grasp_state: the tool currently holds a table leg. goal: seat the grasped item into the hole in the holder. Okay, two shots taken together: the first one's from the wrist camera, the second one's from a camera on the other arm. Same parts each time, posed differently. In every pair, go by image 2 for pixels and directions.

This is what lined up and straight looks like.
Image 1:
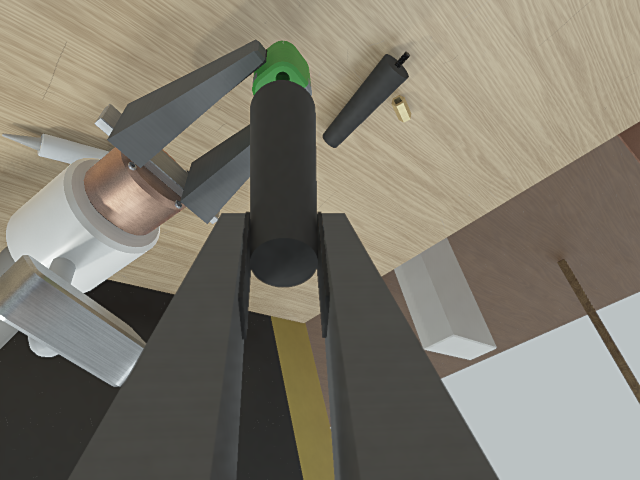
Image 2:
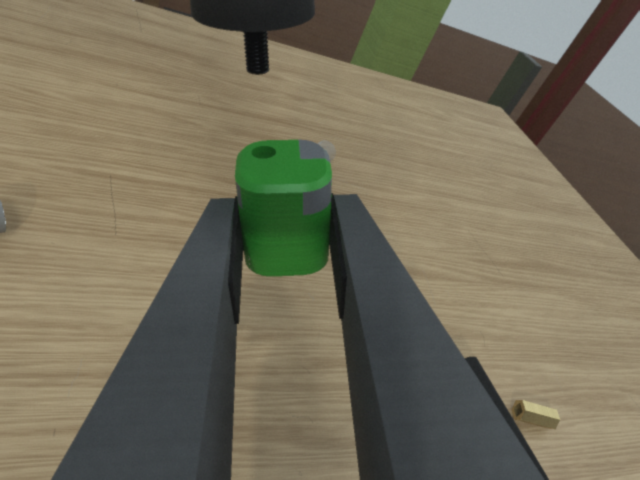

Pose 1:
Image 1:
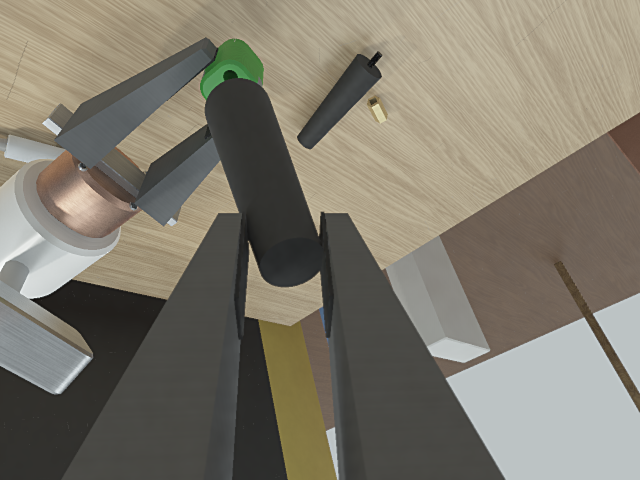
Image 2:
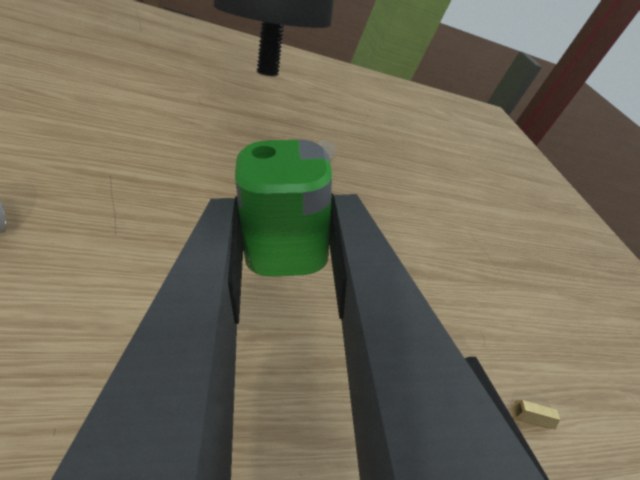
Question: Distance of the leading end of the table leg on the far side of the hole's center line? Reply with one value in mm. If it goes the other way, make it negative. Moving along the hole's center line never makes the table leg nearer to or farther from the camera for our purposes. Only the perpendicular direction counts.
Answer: 2
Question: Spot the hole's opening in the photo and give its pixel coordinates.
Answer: (263, 152)

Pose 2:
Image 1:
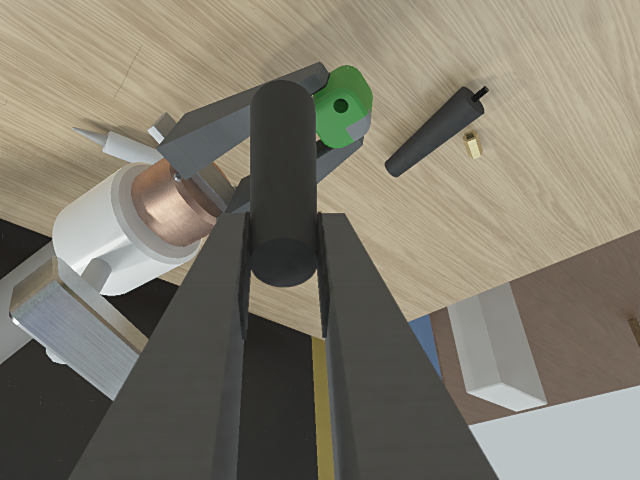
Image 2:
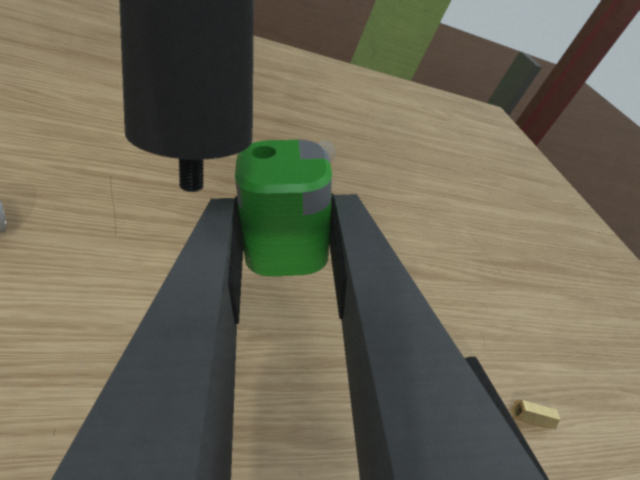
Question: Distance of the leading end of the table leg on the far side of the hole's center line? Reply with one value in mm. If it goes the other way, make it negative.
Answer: -18
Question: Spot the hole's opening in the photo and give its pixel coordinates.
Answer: (263, 152)

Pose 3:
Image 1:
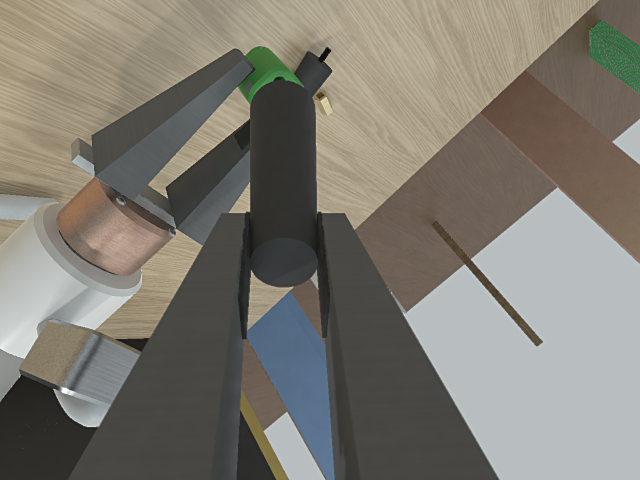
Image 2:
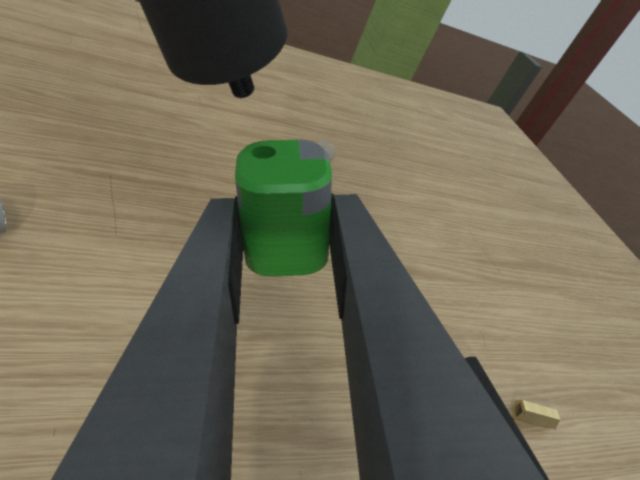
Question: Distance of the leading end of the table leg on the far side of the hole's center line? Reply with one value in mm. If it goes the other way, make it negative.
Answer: -3
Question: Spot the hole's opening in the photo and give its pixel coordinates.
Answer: (263, 152)

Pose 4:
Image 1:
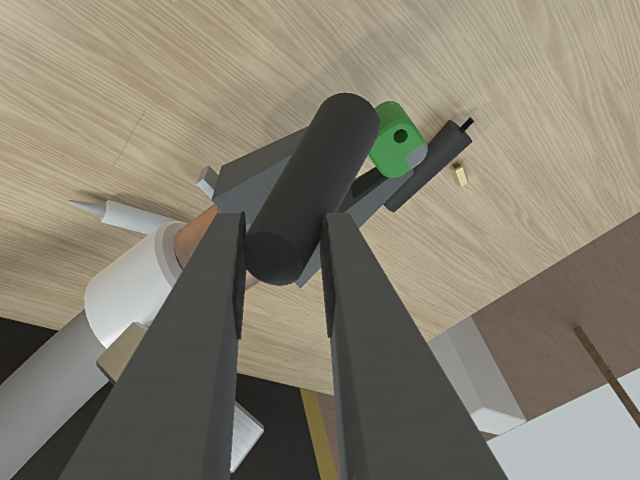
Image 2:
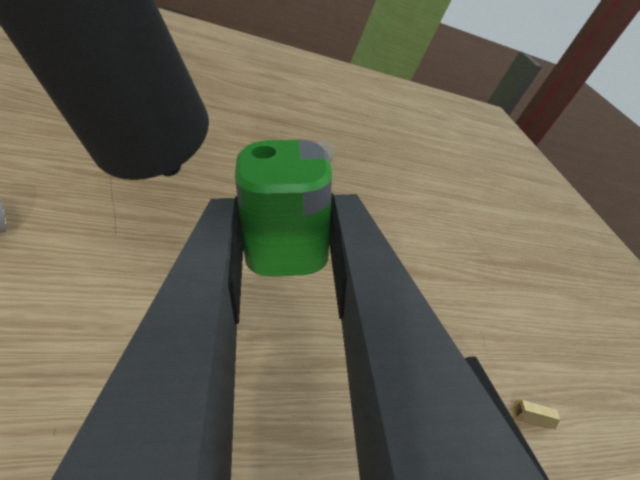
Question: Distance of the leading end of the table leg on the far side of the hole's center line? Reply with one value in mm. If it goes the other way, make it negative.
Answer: -8
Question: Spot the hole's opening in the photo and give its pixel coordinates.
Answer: (263, 152)
